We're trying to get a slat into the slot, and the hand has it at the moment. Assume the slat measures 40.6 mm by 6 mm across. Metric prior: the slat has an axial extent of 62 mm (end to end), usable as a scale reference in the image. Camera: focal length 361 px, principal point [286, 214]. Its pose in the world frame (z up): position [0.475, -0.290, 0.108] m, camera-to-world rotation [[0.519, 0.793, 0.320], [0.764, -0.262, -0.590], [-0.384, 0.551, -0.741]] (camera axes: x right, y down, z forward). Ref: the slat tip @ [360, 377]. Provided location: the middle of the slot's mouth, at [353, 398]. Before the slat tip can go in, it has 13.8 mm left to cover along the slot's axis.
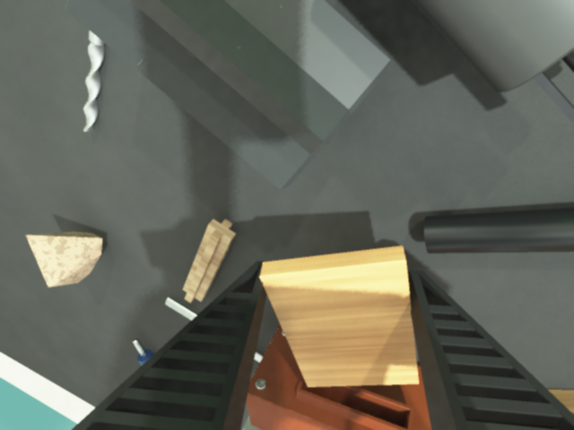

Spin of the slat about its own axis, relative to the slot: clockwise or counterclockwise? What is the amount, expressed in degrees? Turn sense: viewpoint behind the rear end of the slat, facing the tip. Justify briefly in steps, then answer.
Across its tip, its midline runs from [308, 379] to [417, 376]
Matched to the slot, that would run from [311, 366] to [417, 391]
So it's rolled about 16° counterclockwise
=> 16° counterclockwise
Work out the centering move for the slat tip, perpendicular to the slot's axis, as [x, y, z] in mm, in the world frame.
[-0.8, -1.3, 1.4]
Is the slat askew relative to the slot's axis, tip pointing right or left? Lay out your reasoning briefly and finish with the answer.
Tip at [360, 377]
50 mm back along its center line: [336, 288]
If it were straight, that would be at [373, 285]
The difference has a component of 36.3 px left
At about 3.44 px/mm, that's 36.3 / 3.44 = 10.6 mm
Its rear end leans asin(10.6 / 50) = 12° that way, so its tip points right
=> Right
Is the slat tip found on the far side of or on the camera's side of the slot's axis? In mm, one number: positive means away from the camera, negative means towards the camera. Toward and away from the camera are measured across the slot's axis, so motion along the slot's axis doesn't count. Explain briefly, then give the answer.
Tip at [360, 377], slot at [353, 398]
Gap along the axis ≈ 13.8 mm
Pushed straight in, it lands at [358, 396]
Its miss has a component of 2.9 px away from the camera
Scale that way ≈ 2.43 px/mm
Offset = 2.9 / 2.43 = 1.2 mm
=> 1.2
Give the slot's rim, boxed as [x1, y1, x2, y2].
[300, 372, 409, 428]
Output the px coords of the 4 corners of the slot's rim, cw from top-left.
[307, 372], [409, 409], [407, 428], [300, 388]
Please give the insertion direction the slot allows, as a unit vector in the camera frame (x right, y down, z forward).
[0.04, 0.81, 0.58]
